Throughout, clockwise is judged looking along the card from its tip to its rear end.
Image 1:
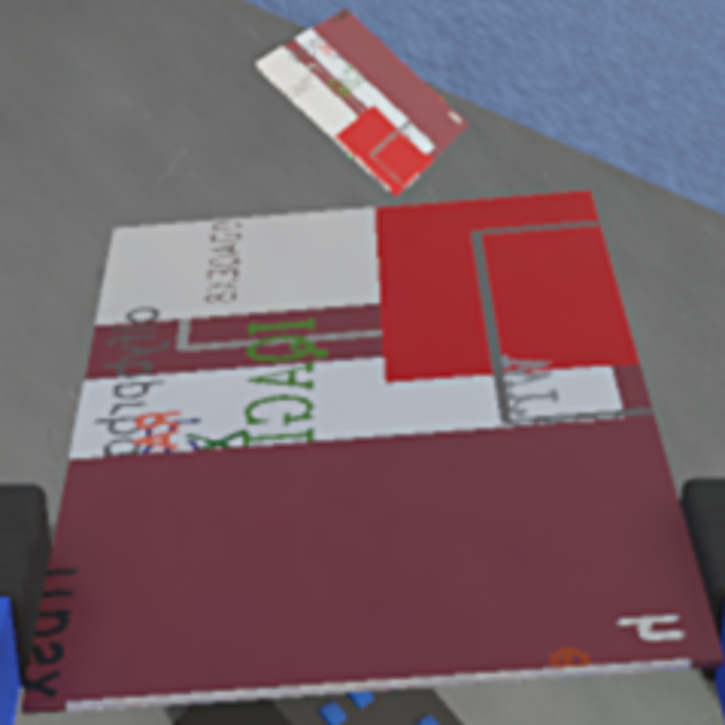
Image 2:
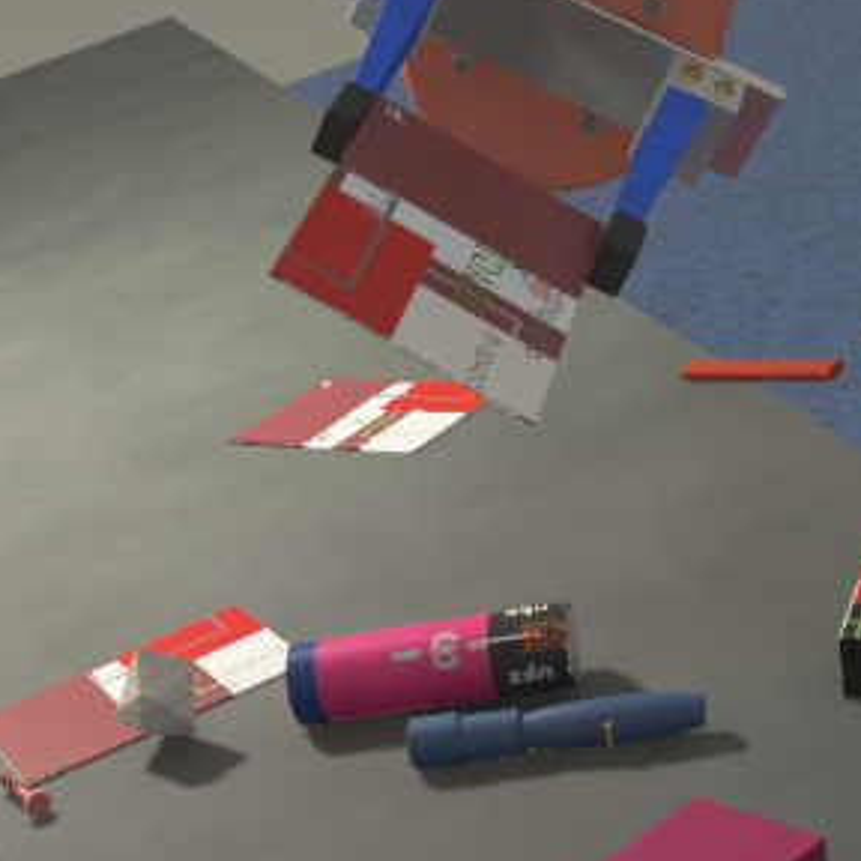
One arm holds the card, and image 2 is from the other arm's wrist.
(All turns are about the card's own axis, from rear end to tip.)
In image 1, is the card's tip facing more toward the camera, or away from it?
Away
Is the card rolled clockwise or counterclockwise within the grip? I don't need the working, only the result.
Clockwise
